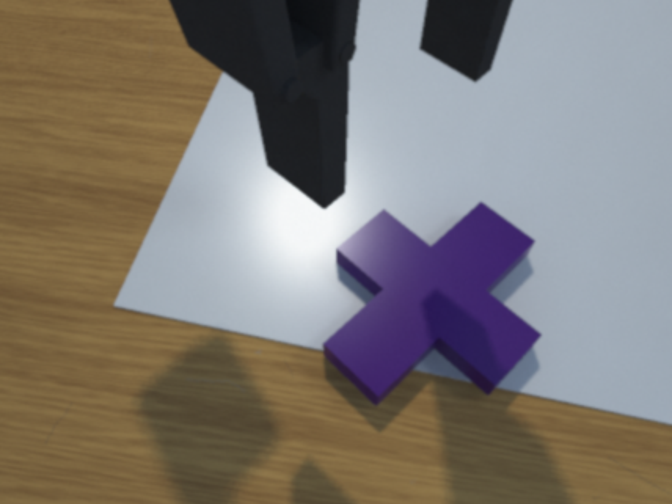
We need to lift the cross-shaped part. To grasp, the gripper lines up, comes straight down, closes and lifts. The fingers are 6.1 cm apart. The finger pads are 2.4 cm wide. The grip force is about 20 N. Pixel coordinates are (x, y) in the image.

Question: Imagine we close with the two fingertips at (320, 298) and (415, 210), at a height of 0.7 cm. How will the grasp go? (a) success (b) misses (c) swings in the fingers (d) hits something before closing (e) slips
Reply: a
